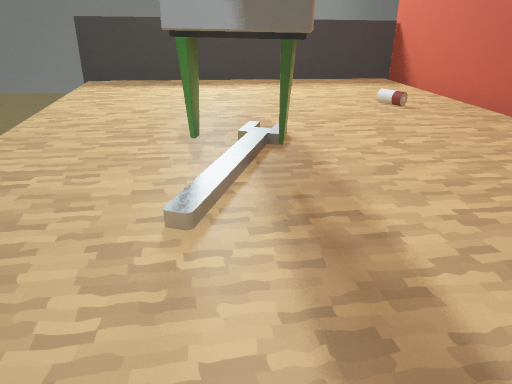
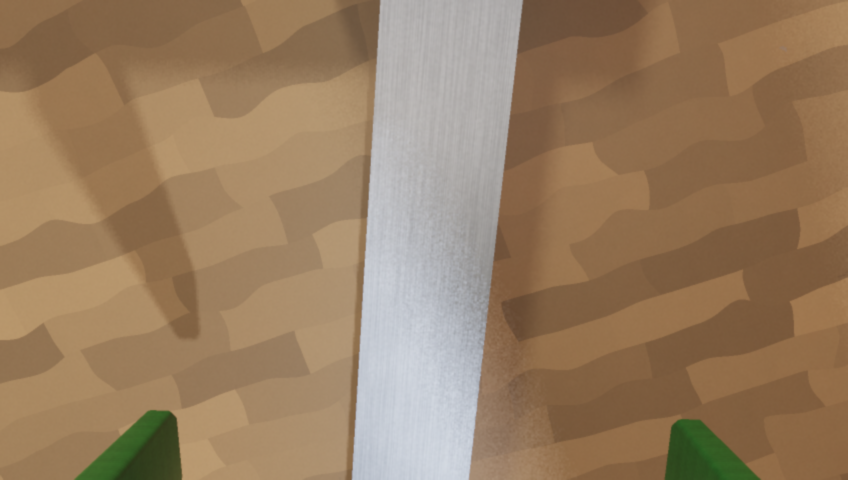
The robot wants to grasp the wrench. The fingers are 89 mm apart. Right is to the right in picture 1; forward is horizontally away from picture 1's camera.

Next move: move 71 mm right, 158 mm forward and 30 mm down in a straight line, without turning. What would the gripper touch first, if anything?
The wrench
